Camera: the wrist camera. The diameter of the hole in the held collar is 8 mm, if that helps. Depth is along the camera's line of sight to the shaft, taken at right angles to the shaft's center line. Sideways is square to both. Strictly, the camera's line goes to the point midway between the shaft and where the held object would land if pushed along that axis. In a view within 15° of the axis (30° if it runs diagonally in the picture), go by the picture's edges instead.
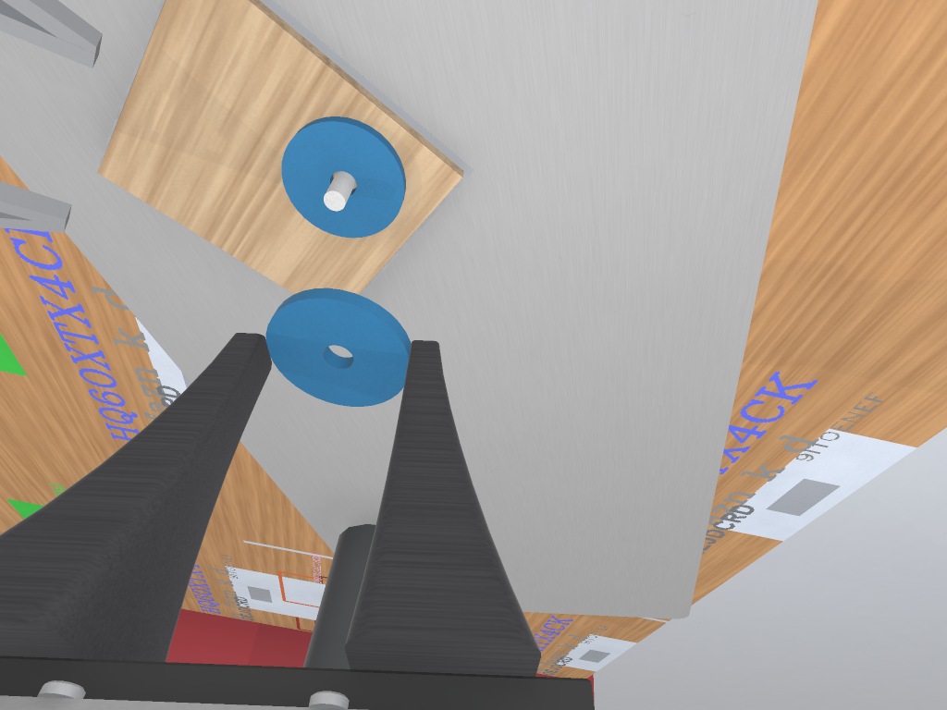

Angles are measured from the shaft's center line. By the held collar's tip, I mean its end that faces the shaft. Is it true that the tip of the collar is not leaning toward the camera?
No
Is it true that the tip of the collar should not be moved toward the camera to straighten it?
Yes
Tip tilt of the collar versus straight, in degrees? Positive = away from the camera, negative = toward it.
-2°
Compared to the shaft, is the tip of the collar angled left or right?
Right.
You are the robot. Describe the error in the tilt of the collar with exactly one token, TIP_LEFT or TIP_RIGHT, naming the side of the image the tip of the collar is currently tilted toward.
TIP_RIGHT
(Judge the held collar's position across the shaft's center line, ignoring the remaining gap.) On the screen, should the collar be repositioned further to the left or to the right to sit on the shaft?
It should be repositioned further to the left.
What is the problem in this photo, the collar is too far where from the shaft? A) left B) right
B
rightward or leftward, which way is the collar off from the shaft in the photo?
rightward
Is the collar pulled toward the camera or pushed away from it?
pushed
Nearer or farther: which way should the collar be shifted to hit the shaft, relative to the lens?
Nearer
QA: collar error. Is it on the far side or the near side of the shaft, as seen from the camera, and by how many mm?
Far side, 14.6 mm
